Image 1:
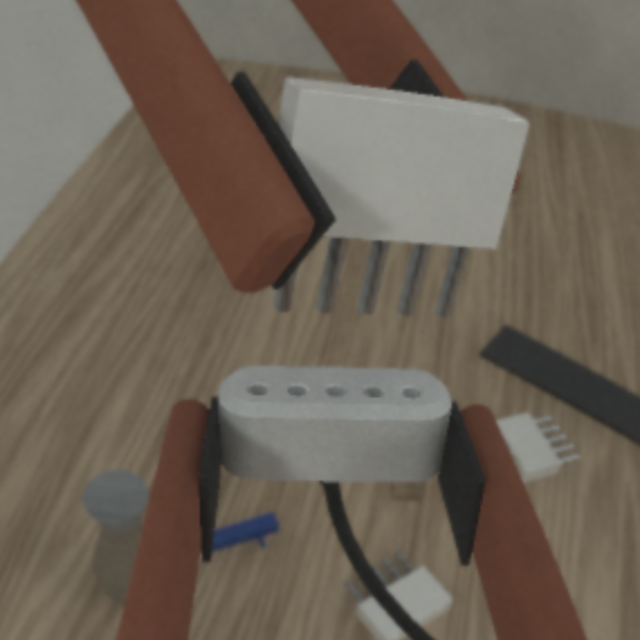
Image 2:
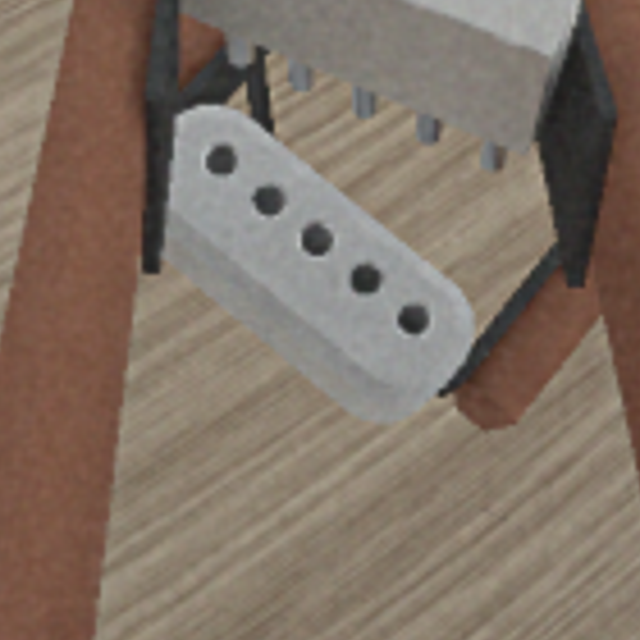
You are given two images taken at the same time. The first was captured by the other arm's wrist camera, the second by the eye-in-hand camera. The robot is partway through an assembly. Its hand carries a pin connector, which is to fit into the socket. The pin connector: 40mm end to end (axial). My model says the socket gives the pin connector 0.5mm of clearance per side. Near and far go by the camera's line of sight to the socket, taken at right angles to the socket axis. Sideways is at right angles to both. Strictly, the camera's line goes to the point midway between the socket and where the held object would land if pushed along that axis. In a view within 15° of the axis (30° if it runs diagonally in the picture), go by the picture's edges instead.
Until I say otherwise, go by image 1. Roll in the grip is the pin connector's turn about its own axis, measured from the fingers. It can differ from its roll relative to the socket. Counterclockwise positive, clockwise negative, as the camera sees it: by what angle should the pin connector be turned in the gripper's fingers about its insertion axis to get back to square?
24°
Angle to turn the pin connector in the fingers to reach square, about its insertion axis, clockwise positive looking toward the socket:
-24°
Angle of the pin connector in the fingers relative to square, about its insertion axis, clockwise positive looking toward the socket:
+24°
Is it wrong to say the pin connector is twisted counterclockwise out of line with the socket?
No
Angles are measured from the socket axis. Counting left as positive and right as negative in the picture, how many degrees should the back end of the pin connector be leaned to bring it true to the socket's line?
8°
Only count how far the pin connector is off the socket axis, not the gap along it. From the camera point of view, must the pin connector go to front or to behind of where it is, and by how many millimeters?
To behind, 9.5 mm
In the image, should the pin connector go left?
Yes
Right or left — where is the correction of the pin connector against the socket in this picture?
Left
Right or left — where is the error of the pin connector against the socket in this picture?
Right
